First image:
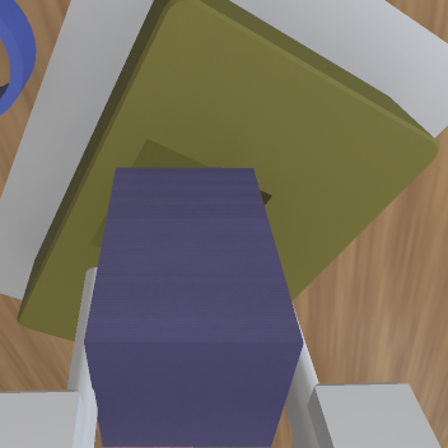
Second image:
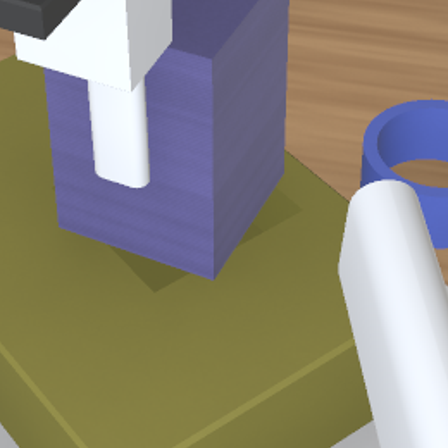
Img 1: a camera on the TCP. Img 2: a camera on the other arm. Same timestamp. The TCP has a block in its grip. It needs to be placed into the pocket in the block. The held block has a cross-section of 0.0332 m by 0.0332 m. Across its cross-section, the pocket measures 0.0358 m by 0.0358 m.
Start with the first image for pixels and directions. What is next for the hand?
Turn the block 27.4° clockwise, as seen from its back end. Move the block 1.3 mm to the left. Then push it straight in.
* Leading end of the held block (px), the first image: (182, 221)
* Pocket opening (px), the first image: (178, 220)
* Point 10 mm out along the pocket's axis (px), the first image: (179, 245)
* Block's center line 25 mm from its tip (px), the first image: (185, 291)
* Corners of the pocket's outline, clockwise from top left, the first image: (147, 138), (272, 195), (201, 284), (89, 244)
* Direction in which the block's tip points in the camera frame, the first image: [0.00, -0.62, 0.78]
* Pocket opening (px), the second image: (174, 198)
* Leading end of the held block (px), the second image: (172, 200)
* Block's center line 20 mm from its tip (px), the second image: (170, 121)
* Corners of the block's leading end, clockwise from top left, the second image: (136, 129), (283, 173), (213, 280), (58, 227)
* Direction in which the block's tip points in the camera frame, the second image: [0.06, 0.81, 0.59]
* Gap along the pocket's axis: 0.8 mm
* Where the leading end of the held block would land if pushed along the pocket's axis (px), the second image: (173, 202)
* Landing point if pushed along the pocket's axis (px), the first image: (182, 220)
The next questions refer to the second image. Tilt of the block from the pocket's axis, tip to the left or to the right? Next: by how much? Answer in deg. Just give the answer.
Left, 0.6°
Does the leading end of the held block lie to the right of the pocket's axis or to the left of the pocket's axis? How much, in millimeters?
Left, 0.4 mm
